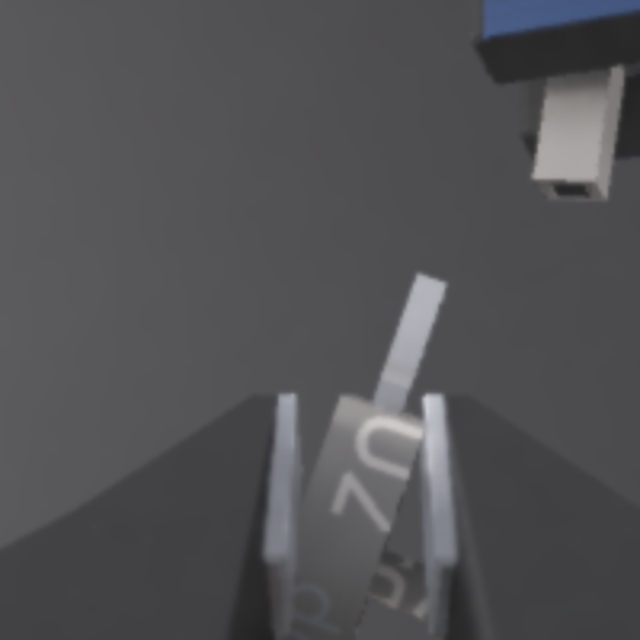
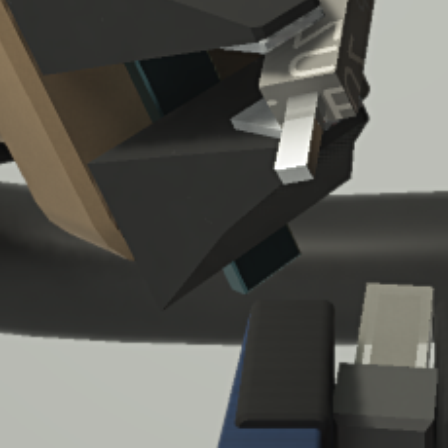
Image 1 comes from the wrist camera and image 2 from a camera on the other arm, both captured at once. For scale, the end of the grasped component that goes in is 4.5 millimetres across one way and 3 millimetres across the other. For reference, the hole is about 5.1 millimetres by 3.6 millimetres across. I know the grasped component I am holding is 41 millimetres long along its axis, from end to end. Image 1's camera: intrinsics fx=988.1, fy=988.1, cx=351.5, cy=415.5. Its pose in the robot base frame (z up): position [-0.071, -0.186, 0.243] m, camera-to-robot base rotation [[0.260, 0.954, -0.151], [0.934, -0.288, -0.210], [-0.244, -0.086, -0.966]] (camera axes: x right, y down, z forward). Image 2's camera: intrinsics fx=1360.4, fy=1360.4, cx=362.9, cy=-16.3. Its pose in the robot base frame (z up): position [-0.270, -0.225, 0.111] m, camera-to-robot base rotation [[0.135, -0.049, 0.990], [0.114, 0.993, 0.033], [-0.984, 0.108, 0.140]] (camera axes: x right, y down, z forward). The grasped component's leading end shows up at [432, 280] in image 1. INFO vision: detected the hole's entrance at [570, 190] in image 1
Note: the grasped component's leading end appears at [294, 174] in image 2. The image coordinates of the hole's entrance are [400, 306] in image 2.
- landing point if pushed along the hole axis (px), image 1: [452, 144]

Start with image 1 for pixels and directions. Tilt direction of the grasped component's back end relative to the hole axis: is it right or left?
left

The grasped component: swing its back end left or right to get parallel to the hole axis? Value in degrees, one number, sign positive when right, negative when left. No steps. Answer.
+11
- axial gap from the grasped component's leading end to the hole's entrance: 13.8 mm

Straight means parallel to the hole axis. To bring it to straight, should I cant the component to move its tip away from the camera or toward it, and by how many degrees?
Tip away from the camera, 3°

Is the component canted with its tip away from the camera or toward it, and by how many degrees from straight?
Tip toward the camera, 3°

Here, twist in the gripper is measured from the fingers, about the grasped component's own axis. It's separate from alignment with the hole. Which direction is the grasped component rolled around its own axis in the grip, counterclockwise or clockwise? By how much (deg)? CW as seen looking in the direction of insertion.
counterclockwise, 6°

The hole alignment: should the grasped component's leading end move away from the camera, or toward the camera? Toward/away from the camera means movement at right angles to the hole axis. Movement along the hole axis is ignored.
away

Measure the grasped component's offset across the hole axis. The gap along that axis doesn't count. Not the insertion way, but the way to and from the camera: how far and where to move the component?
11.9 mm farther from the camera
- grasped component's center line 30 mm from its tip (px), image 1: [333, 561]
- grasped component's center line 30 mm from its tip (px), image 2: [322, 23]

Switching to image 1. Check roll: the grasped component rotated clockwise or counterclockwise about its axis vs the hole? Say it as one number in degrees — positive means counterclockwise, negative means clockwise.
-18
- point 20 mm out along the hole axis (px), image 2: [412, 207]
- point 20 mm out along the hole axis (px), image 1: [544, 369]
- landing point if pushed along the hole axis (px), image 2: [277, 240]
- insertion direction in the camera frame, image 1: [0.15, -0.99, 0.02]
